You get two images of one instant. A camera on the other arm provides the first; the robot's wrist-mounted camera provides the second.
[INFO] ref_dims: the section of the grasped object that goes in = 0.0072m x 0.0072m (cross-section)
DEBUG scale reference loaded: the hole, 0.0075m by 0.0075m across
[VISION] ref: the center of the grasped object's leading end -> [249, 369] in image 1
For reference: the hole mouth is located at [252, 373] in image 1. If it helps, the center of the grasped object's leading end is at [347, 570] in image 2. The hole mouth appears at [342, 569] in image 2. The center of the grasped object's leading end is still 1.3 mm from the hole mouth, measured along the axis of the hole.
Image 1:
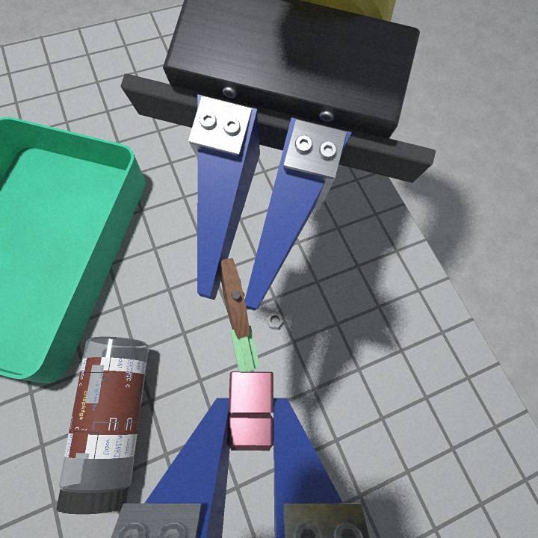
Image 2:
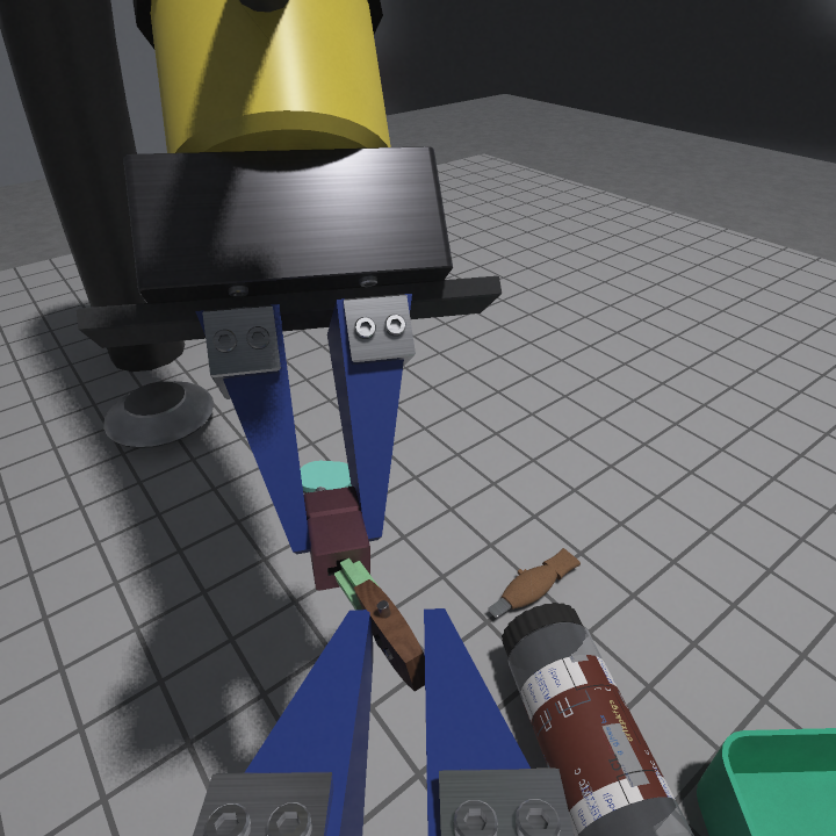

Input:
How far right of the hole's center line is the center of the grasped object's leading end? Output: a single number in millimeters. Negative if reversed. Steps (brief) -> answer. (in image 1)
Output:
Leading end at [249, 369], hole at [252, 373]
Gap along the axis ≈ 1.3 mm
Pushed straight in, it lands at [249, 373]
Its miss has a component of 3.2 px left
Scale that way ≈ 2.88 px/mm
Offset = 3.2 / 2.88 = 1.1 mm
=> -1.1
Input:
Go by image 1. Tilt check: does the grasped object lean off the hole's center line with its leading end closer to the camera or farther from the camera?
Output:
farther
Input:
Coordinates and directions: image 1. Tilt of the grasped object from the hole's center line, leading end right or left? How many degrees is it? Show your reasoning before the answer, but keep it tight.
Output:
Leading end at [249, 369]
30 mm back along its center line: [231, 285]
If it were straight, that would be at [251, 287]
The difference has a component of 19.4 px left
At about 2.75 px/mm, that's 19.4 / 2.75 = 7.1 mm
Its rear end leans asin(7.1 / 30) = 14° that way, so its leading end points right
=> 14° right
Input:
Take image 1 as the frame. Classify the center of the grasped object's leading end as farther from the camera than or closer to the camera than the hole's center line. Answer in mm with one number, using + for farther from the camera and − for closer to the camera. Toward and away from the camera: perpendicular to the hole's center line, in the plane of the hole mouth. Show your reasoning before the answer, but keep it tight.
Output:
Image 1: leading end at [249, 369], hole at [252, 373]
Image 2: leading end at [347, 570], hole at [342, 569]
Let g be the gap along the axis, d the offset away from image 1's camera, and s the offset to the right in image 1
s ≈ -1.1 mm
In image 1 it looks 1.3 mm out along the axis: 1.0 g - 0.1 d = 1.3
In image 2 it looks 0.6 mm out along the axis: 0.78 g + 0.62 d - 0.03 s = 0.6
Solving: g = 1.2 mm, d = -0.6 mm
=> -0.6
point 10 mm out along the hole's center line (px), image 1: [253, 344]
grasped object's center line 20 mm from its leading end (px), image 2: [380, 616]
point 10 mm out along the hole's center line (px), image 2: [349, 601]
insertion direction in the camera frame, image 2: [-0.25, -0.59, 0.76]
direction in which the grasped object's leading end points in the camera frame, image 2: [-0.46, -0.32, 0.83]
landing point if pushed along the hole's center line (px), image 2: [347, 566]
